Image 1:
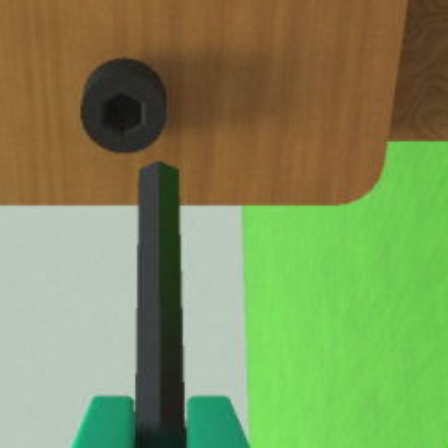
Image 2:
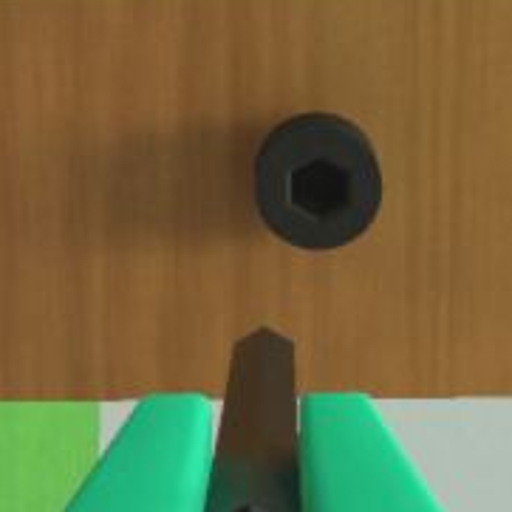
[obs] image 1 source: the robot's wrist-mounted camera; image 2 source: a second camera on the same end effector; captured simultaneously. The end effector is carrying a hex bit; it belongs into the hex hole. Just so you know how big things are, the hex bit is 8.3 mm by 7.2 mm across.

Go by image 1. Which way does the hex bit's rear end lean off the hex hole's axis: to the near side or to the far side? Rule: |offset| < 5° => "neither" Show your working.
If it were straight, the hex bit would be seen about 28° from end-on
It's seen about 41° from end-on
Its rear end leans 41 - 28 = 13° to the far side, so its leading end points to the near side
Answer: far side
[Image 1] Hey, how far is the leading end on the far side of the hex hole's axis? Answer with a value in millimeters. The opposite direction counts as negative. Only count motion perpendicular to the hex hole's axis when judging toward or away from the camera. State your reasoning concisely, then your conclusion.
Image 1: leading end at (158, 176), hex hole at (123, 114)
Image 2: leading end at (264, 359), hex hole at (318, 189)
Let g be the gap along the axis, d the offset away from image 1's camera, and s the offset to the right in image 1
s ≈ 7.5 mm
In image 1 it looks 10.3 mm out along the axis: 0.42 g + 0.91 d - 0.04 s = 10.3
In image 2 it looks 19.6 mm out along the axis: 0.3 g - 0.94 d - 0.14 s = 19.6
Solving: g = 43.1 mm, d = -8.2 mm
Answer: -8.2
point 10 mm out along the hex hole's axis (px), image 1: (121, 134)
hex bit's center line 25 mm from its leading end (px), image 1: (159, 278)
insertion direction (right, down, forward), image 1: [0.00, -0.59, 0.81]
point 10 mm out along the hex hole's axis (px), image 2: (320, 210)
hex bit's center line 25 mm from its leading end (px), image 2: (261, 402)
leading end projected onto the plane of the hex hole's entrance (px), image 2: (265, 239)
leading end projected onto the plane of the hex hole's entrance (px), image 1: (159, 81)
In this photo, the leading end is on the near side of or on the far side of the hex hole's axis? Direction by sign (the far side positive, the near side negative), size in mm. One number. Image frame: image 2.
+7.4
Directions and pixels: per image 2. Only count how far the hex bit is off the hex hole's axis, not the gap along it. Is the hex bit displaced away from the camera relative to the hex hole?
Yes
